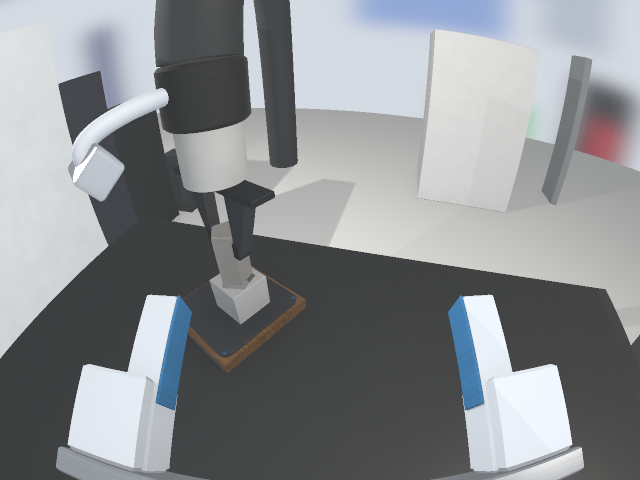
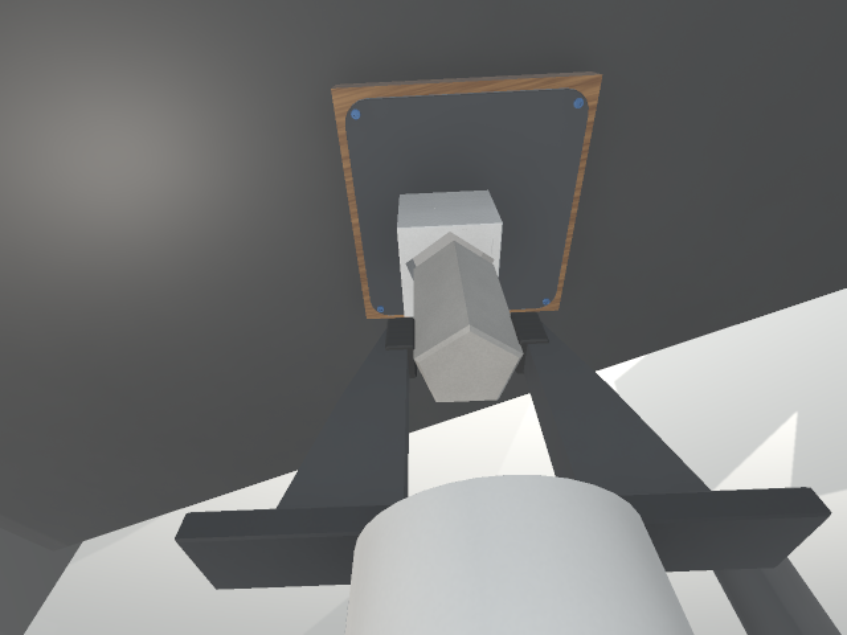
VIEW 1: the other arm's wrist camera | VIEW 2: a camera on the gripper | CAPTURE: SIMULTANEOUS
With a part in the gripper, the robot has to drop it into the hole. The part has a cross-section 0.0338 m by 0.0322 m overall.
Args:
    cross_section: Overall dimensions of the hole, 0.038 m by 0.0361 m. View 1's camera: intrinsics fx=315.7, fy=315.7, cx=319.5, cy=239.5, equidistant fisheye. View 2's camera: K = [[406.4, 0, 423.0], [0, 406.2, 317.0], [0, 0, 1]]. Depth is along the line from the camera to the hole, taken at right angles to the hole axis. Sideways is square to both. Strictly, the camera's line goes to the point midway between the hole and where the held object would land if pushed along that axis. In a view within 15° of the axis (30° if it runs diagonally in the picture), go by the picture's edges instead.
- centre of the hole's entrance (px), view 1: [237, 278]
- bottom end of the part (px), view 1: [236, 275]
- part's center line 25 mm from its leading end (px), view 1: [231, 257]
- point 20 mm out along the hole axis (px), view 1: [233, 263]
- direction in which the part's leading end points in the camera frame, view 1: [0.01, 0.81, 0.59]
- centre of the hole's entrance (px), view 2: [450, 274]
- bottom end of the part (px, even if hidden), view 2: [453, 276]
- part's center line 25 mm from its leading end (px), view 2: [458, 309]
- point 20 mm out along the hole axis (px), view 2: [453, 299]
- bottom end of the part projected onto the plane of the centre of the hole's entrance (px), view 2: [453, 274]
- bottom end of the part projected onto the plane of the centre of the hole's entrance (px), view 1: [236, 277]
